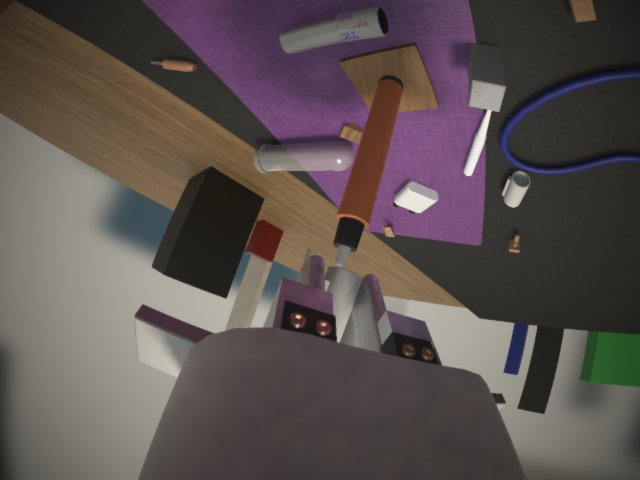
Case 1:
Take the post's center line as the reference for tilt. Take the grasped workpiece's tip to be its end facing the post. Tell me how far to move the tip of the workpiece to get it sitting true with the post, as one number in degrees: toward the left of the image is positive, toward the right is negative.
3°
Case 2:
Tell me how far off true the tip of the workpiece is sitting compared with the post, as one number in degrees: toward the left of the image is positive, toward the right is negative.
-3°
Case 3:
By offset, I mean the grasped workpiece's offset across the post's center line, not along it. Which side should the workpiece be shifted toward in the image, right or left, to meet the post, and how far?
Left, 4 mm
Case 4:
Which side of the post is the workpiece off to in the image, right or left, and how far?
Right, 4 mm
